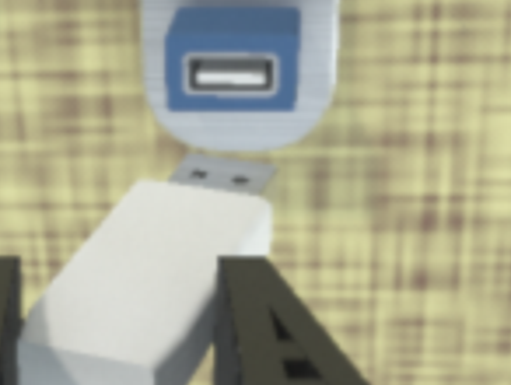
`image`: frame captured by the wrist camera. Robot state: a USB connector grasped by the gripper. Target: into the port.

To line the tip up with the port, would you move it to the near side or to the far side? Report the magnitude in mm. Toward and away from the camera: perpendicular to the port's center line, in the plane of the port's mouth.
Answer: 2 mm to the near side
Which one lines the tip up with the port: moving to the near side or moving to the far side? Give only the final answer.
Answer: Near side
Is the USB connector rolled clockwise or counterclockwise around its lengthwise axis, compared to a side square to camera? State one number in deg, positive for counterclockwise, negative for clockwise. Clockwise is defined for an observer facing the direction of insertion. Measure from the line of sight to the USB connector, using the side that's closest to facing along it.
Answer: 31
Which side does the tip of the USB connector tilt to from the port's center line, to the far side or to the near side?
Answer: Near side
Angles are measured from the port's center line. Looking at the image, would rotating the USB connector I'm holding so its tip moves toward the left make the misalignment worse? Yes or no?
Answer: No
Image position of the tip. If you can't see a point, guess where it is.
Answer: [232, 174]
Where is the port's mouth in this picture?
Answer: [230, 74]
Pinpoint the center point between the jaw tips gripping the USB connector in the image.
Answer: [118, 327]
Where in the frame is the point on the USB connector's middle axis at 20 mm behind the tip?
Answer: [181, 246]
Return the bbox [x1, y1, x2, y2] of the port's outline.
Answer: [188, 58, 272, 90]
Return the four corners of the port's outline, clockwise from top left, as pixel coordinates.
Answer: [188, 58], [272, 58], [272, 90], [188, 90]
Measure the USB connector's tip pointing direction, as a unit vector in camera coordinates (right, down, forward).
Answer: [0.36, -0.51, 0.78]
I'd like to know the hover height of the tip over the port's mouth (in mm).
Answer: 32
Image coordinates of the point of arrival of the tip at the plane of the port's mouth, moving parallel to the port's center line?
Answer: [250, 90]
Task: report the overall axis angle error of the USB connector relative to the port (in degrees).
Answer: 13
